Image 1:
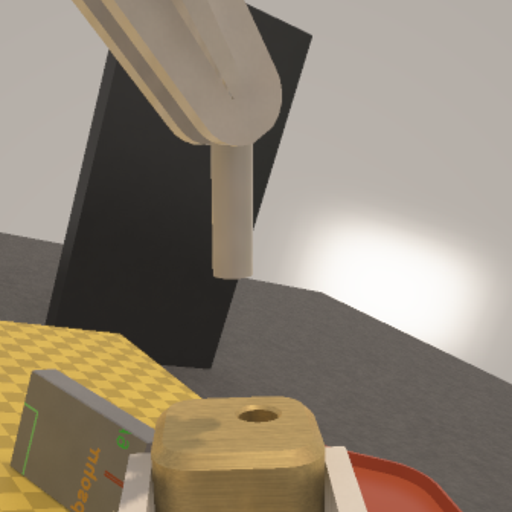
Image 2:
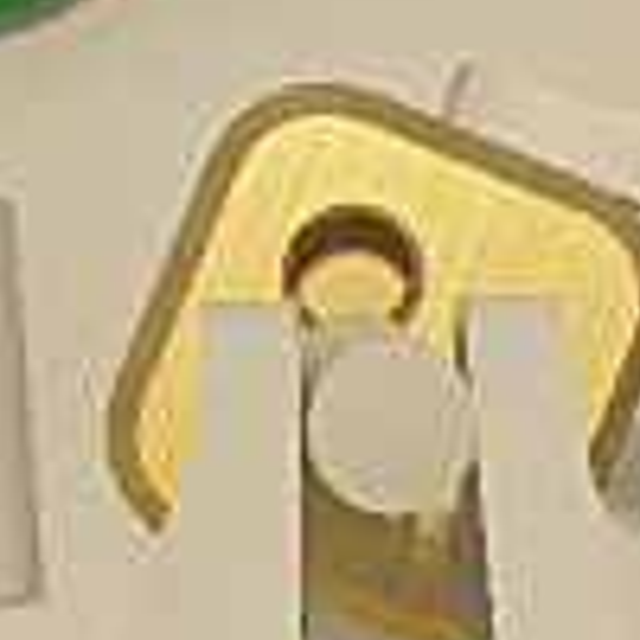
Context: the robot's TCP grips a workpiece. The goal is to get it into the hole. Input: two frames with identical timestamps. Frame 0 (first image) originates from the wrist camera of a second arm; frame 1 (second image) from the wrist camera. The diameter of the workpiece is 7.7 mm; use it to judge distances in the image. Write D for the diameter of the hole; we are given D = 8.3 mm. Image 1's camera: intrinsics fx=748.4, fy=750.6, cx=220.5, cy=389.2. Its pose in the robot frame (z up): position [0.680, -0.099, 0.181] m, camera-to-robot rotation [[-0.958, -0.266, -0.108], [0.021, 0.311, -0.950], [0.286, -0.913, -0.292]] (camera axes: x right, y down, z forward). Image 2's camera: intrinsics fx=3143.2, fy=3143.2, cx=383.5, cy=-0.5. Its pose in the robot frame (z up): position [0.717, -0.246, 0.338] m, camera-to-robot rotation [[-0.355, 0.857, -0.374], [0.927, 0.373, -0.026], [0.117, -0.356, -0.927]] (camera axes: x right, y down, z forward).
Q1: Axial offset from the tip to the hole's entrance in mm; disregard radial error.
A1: 29.6 mm

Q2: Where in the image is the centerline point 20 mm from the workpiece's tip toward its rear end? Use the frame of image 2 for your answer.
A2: (371, 396)

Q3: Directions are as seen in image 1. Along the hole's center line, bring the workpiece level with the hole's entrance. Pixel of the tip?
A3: (236, 417)

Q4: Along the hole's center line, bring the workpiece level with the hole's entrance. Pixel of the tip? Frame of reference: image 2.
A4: (351, 348)

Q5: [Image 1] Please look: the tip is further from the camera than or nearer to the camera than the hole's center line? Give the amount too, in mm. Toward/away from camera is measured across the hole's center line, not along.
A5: 2.0 mm nearer

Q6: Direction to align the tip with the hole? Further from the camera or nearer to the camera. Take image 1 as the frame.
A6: further

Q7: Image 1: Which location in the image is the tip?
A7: (232, 274)

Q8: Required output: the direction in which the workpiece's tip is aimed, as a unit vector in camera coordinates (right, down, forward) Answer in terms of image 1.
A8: [0.01, 0.94, 0.35]

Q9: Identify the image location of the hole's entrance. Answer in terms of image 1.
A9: (258, 413)

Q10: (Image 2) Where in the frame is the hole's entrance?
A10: (353, 276)

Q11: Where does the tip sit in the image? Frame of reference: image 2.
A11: (357, 376)

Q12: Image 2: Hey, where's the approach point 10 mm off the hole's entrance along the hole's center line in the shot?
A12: (355, 281)

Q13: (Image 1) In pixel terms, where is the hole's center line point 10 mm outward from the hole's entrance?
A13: (257, 367)

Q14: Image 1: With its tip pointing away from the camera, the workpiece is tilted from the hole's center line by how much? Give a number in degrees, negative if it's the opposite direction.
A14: 1

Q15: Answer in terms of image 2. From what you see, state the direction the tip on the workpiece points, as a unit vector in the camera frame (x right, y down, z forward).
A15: [-0.04, 0.07, 1.00]

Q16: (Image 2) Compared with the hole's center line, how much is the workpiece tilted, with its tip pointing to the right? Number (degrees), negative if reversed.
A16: -1
